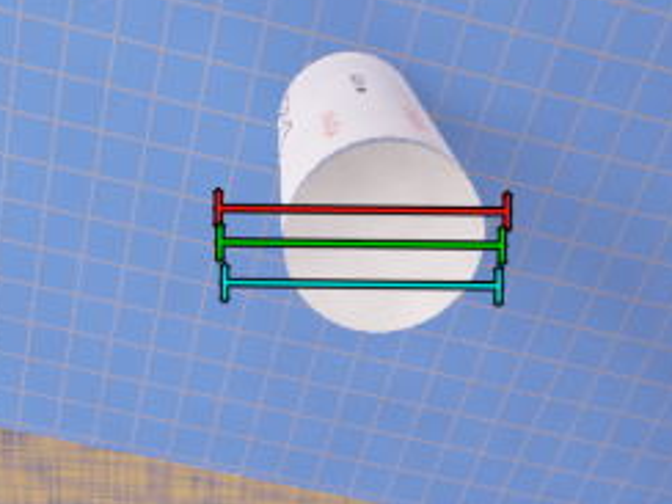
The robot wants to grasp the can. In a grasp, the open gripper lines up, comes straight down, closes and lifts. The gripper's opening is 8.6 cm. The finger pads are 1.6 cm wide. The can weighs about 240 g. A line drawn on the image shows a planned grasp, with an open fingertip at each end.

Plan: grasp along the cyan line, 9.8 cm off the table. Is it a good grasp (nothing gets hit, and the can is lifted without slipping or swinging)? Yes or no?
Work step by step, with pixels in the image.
Open fingertips: (224, 282) and (498, 286)
Way in: clear.
The fingers overlap it by 3.6 cm from their tips.
They meet a corner or a slope.
That's too steep for friction to hold.
Answer: No
